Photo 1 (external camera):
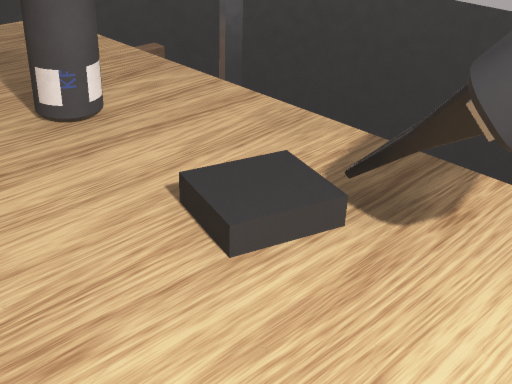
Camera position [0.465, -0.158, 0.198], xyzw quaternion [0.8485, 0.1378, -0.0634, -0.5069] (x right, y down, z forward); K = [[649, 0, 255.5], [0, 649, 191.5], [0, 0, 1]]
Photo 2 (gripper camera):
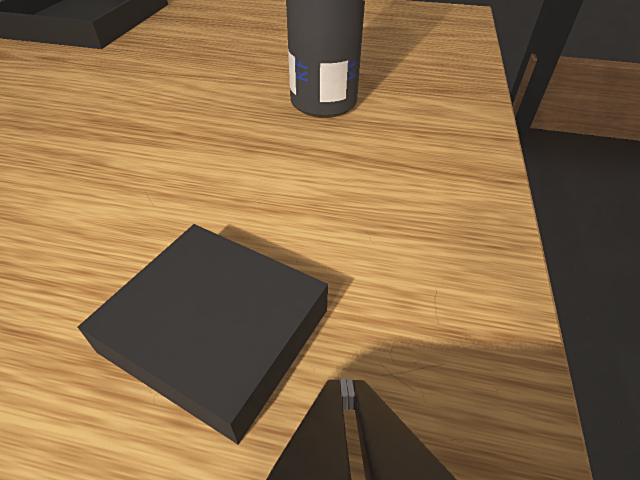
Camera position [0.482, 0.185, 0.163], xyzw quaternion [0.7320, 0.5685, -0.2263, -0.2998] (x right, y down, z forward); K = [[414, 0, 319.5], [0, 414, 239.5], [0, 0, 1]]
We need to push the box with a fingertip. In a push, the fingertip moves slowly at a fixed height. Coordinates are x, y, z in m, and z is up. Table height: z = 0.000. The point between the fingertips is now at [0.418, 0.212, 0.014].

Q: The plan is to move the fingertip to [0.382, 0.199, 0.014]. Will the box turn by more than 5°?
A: Yes.

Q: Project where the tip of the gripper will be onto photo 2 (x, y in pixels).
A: [290, 314]

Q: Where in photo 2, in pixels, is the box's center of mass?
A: [212, 318]
